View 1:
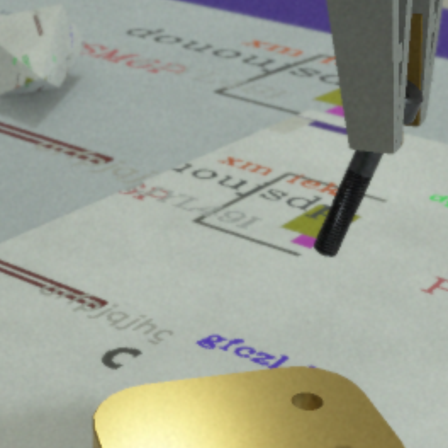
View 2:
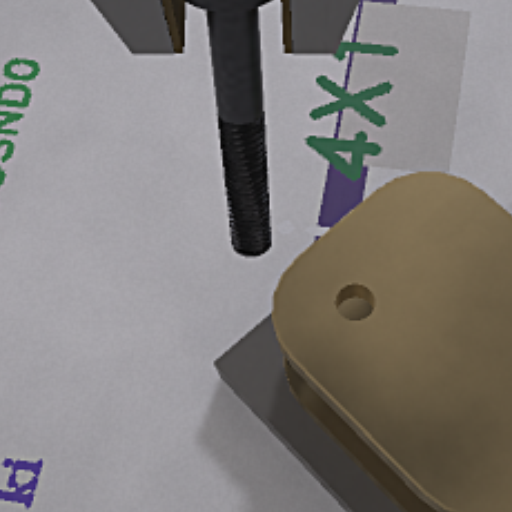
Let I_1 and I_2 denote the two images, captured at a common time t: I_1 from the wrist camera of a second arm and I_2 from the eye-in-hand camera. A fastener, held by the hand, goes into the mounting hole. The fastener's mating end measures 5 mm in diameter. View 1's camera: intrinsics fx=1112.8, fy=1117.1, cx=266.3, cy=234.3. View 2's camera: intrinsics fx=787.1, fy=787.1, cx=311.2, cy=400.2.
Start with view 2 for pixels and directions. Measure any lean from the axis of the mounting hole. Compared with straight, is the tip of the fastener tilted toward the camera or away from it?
The tip is tilted 18° toward the camera.
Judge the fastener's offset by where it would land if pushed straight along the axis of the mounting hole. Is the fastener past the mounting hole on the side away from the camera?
No
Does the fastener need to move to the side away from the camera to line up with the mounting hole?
Yes
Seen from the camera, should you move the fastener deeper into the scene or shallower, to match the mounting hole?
Deeper
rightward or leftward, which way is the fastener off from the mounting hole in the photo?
leftward
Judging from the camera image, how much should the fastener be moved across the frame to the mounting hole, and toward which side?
12.9 mm toward the right
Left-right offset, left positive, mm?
12.9 mm
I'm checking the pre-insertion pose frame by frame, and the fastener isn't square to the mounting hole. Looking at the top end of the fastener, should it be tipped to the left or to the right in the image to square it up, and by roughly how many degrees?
To the left, about 5°
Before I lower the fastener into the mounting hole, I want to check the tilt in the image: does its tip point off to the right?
No
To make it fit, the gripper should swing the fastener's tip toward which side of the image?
Right
